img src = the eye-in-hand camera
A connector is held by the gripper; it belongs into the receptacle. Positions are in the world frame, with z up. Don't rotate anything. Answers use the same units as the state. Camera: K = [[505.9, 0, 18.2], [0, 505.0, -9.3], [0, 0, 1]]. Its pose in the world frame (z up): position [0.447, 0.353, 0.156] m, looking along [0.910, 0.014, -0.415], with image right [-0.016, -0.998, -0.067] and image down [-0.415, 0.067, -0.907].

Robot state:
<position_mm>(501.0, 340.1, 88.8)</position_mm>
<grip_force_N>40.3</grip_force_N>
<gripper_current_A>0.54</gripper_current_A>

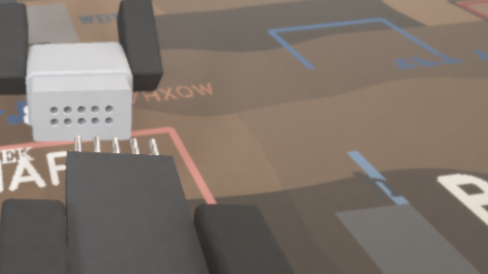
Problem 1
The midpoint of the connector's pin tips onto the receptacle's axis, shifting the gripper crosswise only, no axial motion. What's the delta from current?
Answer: (-1.0, 4.3, -12.3)
